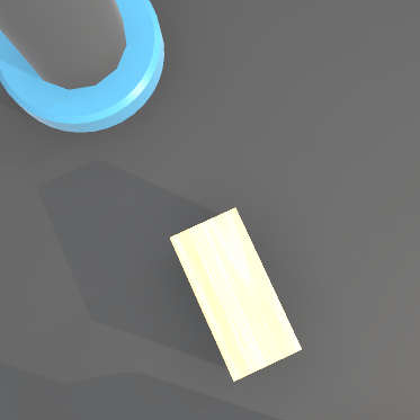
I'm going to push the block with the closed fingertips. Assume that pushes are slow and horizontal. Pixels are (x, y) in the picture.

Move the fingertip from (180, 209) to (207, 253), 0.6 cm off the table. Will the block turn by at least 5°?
No.
